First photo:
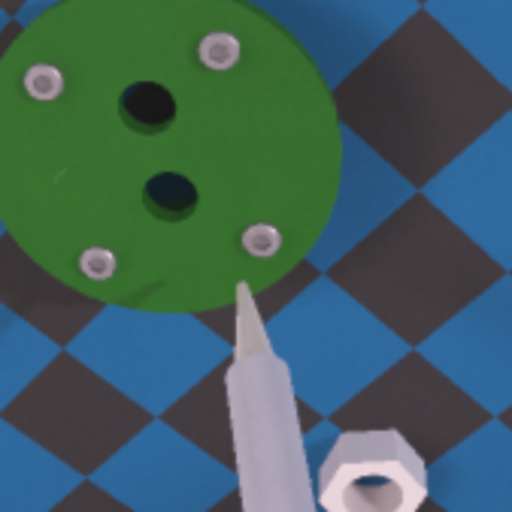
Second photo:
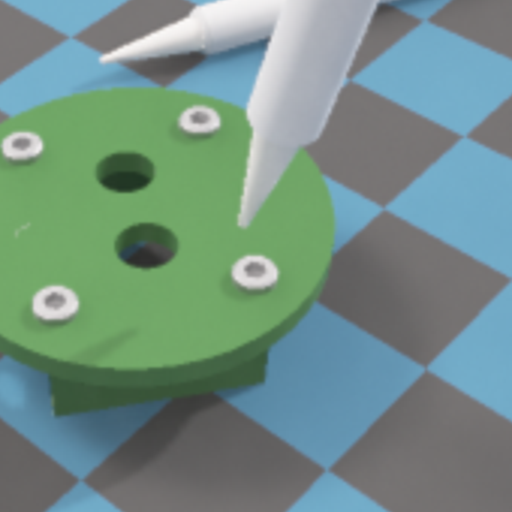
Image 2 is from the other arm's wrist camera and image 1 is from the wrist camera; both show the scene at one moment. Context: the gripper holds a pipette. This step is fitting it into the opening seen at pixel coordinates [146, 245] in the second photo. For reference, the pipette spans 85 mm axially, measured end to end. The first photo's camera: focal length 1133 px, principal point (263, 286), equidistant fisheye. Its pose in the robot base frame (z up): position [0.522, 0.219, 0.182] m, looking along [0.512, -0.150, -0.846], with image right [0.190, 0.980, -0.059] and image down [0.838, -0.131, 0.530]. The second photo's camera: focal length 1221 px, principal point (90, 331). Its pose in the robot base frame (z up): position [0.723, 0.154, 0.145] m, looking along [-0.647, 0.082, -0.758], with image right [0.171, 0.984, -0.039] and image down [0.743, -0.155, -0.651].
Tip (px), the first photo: (242, 284)
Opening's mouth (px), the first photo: (170, 197)
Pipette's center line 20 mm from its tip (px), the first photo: (257, 373)
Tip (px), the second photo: (243, 224)
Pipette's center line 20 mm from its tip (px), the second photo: (283, 121)
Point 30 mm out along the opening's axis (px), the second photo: (145, 77)
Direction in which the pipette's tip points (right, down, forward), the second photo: [-0.13, 0.53, 0.84]
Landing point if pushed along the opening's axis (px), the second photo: (238, 288)
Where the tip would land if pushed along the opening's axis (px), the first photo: (248, 245)
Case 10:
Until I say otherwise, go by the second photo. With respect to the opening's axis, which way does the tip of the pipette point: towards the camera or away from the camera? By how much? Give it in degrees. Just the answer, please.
7° away
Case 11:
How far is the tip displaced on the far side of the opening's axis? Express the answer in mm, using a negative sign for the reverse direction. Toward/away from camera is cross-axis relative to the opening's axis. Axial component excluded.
-7.9
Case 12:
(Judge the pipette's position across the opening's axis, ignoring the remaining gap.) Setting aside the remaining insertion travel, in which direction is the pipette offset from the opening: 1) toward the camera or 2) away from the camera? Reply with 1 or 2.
1
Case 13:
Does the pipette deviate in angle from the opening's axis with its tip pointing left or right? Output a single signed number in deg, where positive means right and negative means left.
-10
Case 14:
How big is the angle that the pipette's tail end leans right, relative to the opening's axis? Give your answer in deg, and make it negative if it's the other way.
10
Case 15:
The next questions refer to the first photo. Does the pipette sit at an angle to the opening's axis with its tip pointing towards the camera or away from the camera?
Towards
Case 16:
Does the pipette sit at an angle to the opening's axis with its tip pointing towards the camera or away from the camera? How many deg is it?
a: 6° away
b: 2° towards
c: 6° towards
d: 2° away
c
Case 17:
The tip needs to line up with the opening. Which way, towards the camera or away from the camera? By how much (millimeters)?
5.9 mm towards
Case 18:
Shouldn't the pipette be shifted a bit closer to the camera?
Yes
